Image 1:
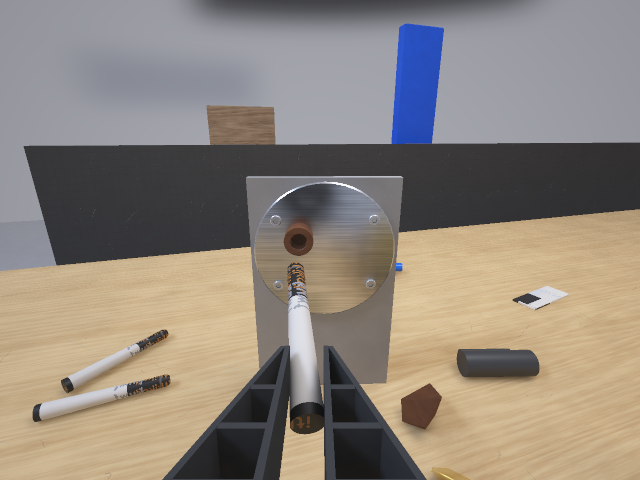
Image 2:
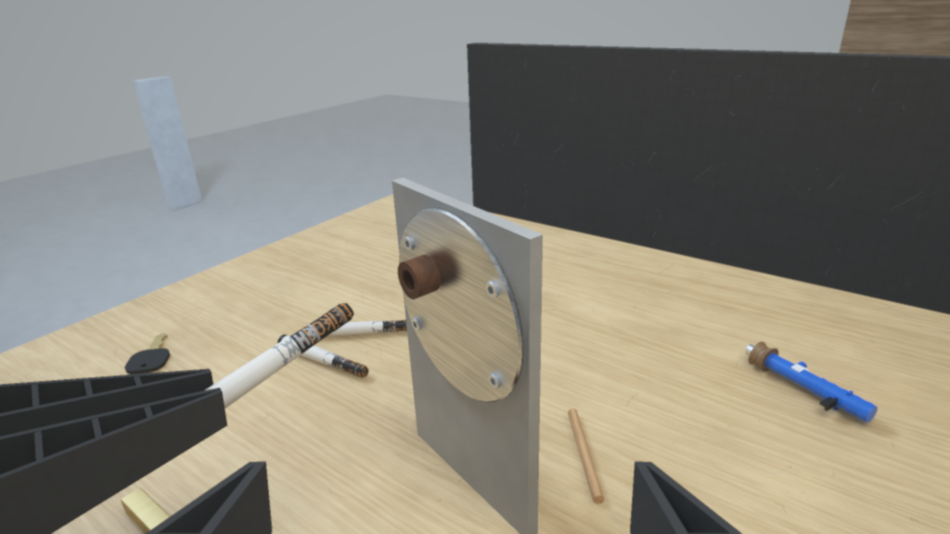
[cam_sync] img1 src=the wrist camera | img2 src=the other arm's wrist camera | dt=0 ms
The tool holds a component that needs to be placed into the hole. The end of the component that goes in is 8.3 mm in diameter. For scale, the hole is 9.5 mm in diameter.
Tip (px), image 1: (295, 266)
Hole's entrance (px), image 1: (298, 242)
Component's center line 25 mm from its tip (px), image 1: (298, 300)
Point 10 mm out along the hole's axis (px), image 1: (297, 247)
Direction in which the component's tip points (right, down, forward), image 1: [-0.11, -0.51, 0.85]
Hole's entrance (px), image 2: (407, 280)
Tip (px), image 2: (349, 308)
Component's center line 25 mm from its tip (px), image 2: (298, 343)
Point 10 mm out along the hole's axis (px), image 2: (388, 287)
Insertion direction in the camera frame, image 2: [0.79, -0.29, 0.54]
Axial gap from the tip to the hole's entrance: 28.3 mm
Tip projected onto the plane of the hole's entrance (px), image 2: (407, 287)
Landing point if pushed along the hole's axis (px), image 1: (297, 247)
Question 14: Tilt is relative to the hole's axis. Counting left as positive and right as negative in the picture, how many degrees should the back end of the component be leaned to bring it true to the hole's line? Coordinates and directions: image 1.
6°
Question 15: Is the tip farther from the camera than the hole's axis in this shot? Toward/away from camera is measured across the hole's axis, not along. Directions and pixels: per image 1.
Yes
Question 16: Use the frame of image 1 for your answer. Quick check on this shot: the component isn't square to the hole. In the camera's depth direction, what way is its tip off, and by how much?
Toward the camera, 12°
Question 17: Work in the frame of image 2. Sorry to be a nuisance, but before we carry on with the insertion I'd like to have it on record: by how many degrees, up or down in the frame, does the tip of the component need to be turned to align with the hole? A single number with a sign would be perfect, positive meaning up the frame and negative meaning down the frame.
-13°
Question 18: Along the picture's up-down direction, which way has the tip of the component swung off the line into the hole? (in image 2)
Upward
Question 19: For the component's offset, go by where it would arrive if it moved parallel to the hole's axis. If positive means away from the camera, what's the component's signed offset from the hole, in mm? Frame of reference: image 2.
+2.5 mm
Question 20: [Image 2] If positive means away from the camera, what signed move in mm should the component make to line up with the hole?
-2.5 mm
